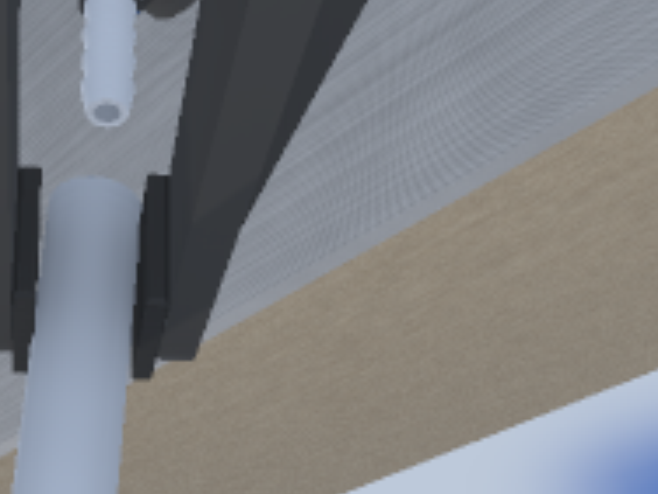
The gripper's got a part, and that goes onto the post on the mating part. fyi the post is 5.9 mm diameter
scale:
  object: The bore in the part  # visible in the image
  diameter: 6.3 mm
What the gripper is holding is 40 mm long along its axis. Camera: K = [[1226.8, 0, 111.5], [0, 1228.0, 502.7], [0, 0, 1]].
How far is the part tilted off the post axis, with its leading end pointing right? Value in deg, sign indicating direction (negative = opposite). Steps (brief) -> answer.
Leading end at (95, 205)
30 mm back along its center line: (68, 458)
If it were straight, that would be at (88, 466)
The difference has a component of 19.4 px left
At about 10.41 px/mm, that's 19.4 / 10.41 = 1.9 mm
Its back end leans asin(1.9 / 30) = 4° that way, so its leading end points right
Final answer: 4
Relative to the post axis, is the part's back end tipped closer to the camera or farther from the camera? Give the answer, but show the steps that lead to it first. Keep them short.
If it were straight, the part would be seen about 55° from end-on
It's seen about 52° from end-on
Its back end leans 55 - 52 = 3° closer to the camera, so its leading end points farther from the camera
Final answer: Closer
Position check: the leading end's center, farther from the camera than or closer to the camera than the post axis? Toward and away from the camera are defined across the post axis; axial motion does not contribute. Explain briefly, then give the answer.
Leading end at (95, 205), post at (107, 113)
Gap along the axis ≈ 9.1 mm
Pushed straight on, it lands at (97, 134)
Its miss has a component of 21.3 px farther from the camera
Scale that way ≈ 6.09 px/mm
Offset = 21.3 / 6.09 = 3.5 mm
Final answer: Farther
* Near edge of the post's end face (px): (107, 98)
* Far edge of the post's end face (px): (106, 127)
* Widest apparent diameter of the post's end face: 43 px
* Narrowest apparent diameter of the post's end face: 28 px
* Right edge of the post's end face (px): (128, 113)
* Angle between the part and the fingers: 86°
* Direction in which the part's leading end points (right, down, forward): [0.08, -0.91, 0.42]
